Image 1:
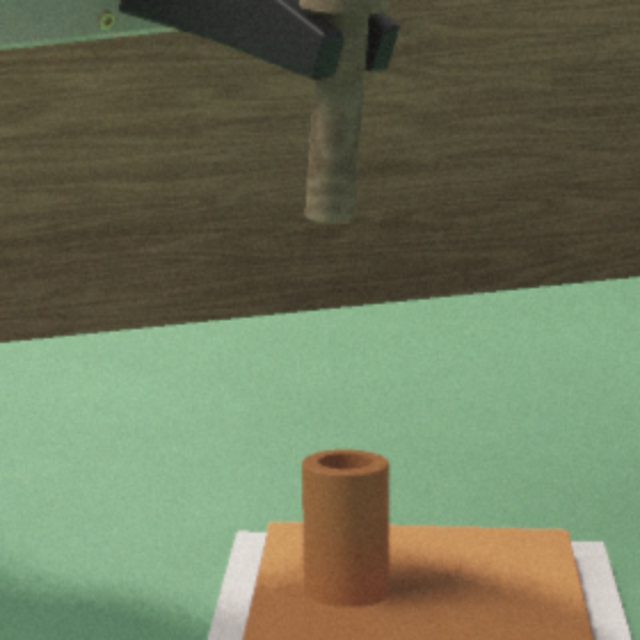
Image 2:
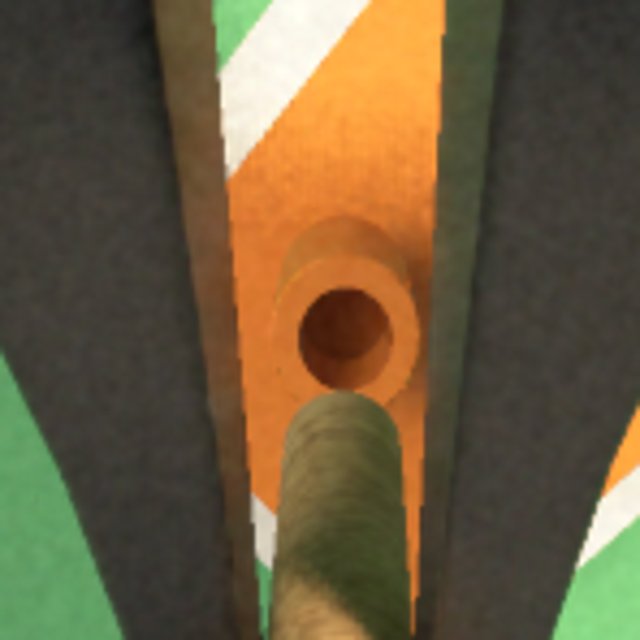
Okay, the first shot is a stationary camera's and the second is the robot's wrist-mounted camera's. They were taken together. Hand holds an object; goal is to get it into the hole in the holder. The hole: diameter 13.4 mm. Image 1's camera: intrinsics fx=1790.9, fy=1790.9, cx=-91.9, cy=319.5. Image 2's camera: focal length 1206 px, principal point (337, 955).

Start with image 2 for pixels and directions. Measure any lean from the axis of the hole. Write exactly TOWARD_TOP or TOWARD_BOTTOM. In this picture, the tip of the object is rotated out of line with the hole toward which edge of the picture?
TOWARD_TOP
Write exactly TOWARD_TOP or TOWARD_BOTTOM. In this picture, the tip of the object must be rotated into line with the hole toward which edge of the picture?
TOWARD_BOTTOM
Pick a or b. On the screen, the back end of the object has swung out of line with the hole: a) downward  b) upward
a
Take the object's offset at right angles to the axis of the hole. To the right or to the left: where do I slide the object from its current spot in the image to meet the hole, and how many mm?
To the right, 1.0 mm
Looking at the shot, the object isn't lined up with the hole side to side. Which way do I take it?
Right
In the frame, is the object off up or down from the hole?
up
